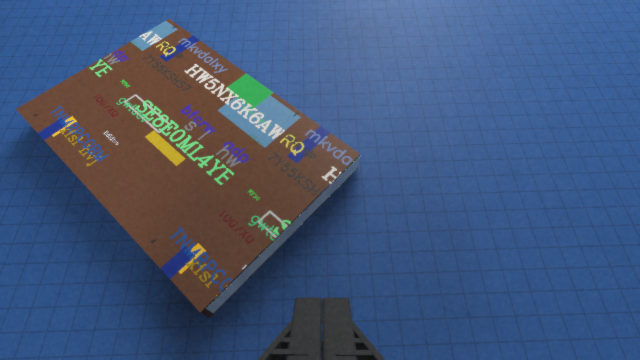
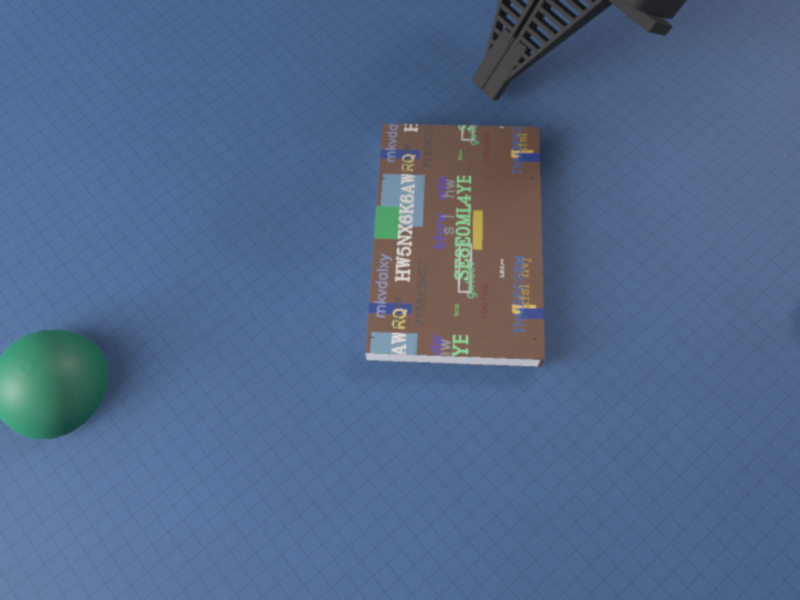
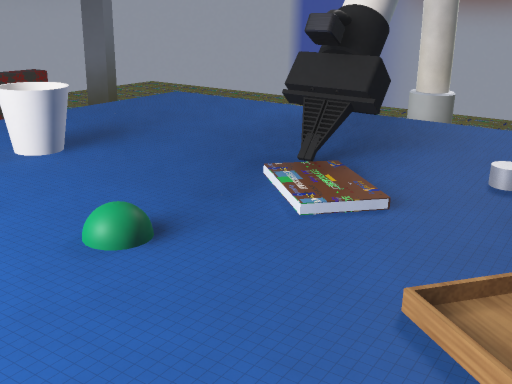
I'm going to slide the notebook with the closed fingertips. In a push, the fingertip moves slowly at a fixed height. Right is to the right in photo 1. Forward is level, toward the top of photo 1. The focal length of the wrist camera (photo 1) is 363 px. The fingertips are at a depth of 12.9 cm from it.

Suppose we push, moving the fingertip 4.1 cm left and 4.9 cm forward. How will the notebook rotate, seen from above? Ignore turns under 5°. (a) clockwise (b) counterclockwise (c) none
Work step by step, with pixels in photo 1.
The push goes from (322, 306) to (224, 185).
In photo 1, it goes mostly up.
The center of mass is at (185, 138).
The push's line passes through the center of mass.
Pushing up, through the center of mass, slides it with almost no turn.
Answer: c

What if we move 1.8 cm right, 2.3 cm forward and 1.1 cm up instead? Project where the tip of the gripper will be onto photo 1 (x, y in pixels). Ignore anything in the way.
(371, 232)

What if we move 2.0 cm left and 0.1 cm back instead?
(265, 310)
